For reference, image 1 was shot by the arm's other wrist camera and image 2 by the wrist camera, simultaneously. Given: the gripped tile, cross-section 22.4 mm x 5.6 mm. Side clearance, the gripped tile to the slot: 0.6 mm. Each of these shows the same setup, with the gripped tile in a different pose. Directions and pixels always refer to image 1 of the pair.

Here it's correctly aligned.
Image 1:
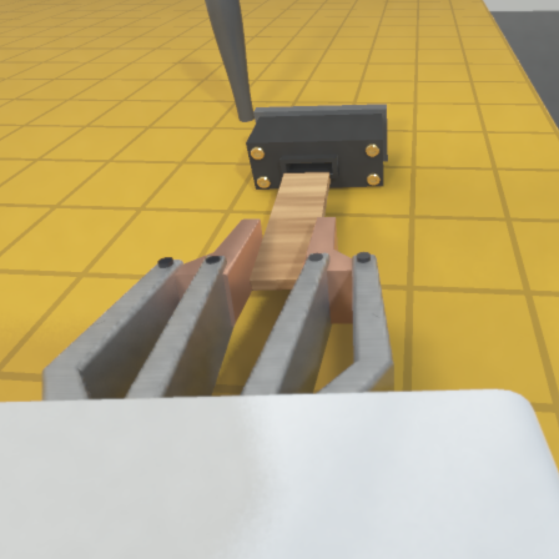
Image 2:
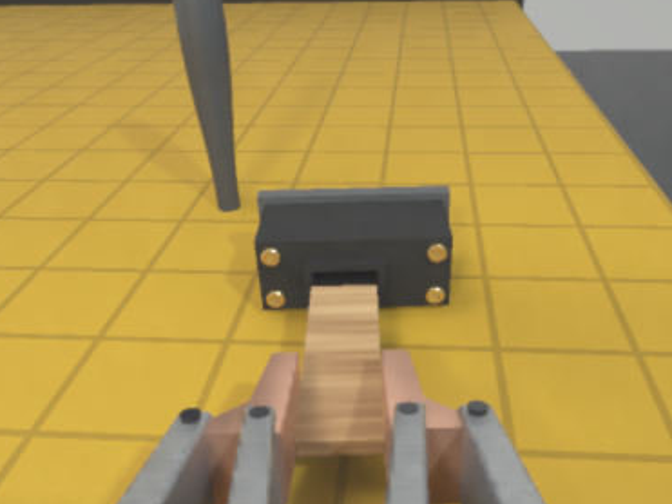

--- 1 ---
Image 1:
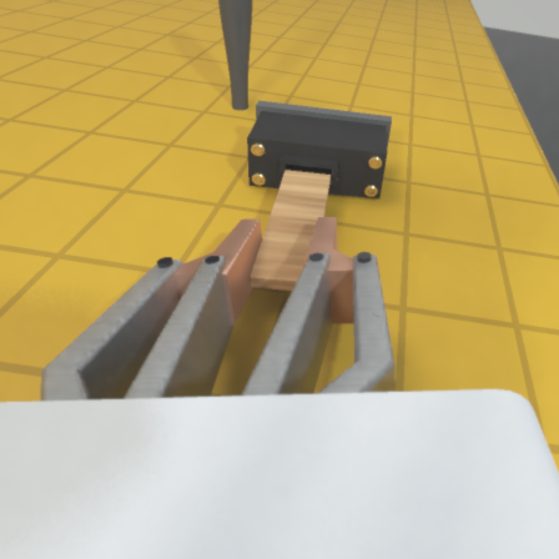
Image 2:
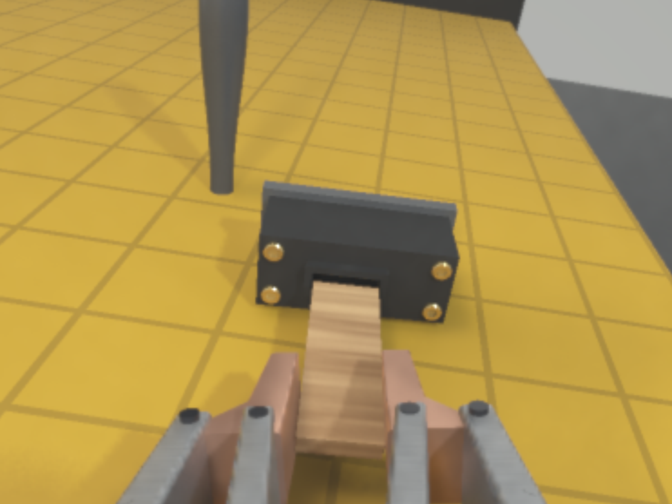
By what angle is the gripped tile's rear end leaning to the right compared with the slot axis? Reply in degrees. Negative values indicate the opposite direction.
0
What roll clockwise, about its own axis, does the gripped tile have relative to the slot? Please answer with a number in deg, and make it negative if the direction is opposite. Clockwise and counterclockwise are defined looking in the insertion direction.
0
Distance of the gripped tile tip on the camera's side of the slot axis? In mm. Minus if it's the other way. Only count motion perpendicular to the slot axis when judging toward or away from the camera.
-0.3
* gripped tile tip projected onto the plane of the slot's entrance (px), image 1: (308, 173)

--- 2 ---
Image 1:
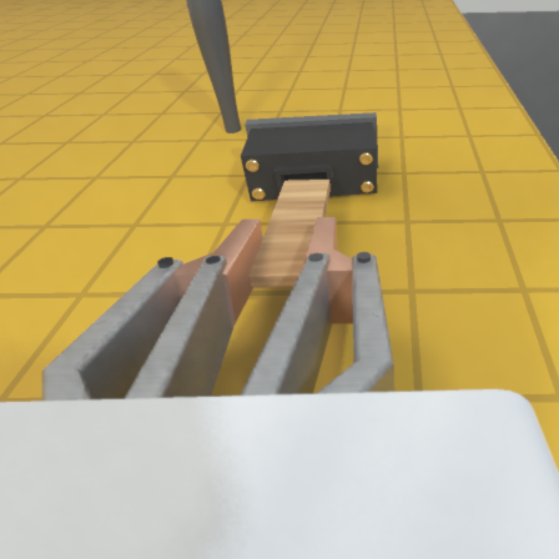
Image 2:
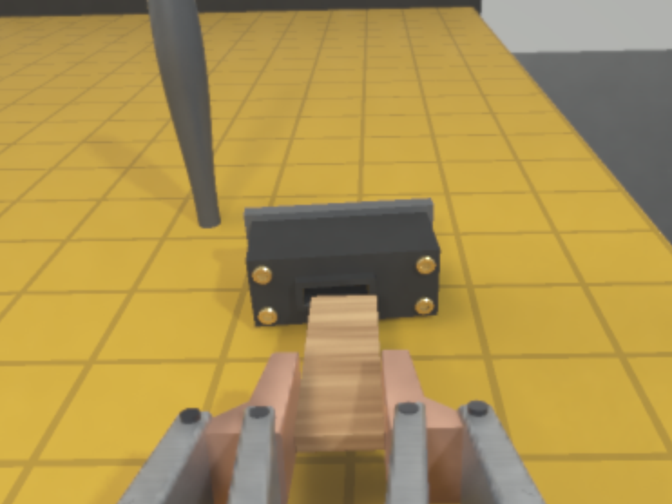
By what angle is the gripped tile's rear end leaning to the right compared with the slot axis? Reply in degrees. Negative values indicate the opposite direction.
-5
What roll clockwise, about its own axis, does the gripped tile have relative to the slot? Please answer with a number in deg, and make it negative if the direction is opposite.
0
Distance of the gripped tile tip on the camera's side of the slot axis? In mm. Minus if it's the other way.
2.7
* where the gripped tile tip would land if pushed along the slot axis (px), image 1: (308, 175)
